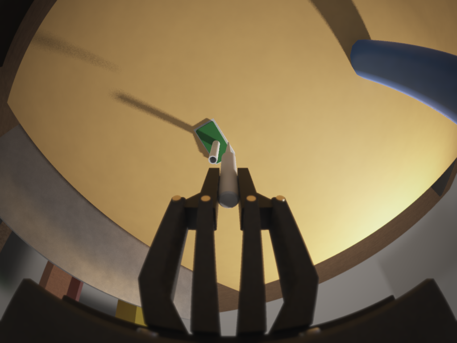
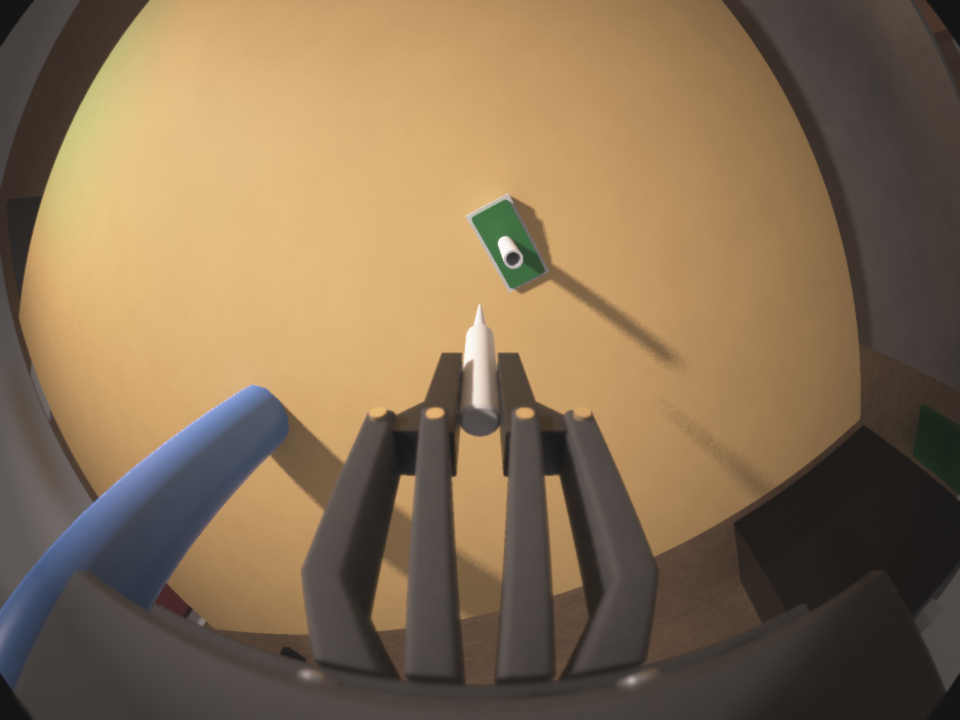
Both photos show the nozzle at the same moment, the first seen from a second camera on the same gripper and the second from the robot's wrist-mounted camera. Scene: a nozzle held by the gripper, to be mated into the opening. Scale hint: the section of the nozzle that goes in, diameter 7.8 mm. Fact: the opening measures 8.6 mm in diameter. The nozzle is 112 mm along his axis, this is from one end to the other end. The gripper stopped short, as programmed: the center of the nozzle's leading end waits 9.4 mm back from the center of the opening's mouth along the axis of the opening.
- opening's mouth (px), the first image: (212,159)
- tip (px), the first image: (228,142)
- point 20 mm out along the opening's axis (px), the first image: (211,166)
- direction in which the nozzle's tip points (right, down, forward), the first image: [0.00, -0.45, 0.89]
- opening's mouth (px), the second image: (513,259)
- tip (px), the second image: (479,305)
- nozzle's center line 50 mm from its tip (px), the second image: (479,339)
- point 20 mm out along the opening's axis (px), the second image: (516,265)
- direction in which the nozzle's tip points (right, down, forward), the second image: [0.00, -0.45, 0.89]
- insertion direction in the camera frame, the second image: [0.00, -0.45, 0.89]
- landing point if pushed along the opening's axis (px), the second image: (479,300)
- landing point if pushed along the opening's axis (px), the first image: (228,140)
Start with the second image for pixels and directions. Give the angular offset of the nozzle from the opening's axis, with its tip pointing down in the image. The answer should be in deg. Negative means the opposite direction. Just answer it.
0
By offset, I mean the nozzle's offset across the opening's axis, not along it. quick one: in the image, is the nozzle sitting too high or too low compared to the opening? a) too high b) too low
b
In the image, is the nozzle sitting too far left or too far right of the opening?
Left
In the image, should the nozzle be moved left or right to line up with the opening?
Right
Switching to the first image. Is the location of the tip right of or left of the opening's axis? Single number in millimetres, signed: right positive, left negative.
16
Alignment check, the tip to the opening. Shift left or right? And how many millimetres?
left, 16 mm
